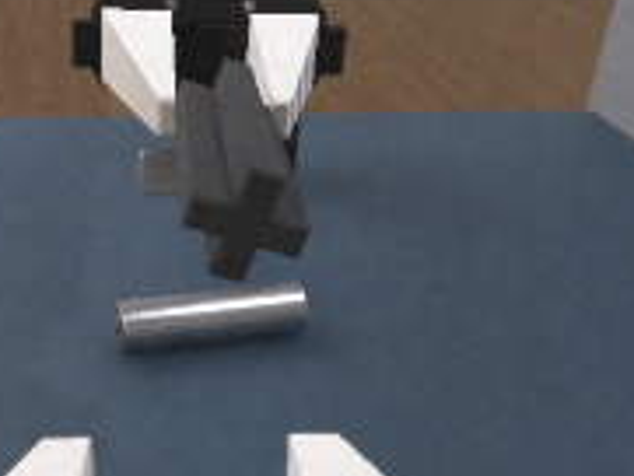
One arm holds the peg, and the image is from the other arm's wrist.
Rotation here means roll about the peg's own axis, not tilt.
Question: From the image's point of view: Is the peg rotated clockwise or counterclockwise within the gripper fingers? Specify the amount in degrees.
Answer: 16° clockwise
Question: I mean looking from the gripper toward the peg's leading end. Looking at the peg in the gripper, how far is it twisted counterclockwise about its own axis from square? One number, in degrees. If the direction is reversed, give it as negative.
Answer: 16
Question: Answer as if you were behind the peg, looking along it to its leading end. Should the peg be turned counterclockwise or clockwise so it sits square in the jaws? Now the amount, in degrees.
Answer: 16° clockwise
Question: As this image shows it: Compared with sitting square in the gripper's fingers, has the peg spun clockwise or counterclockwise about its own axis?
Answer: clockwise
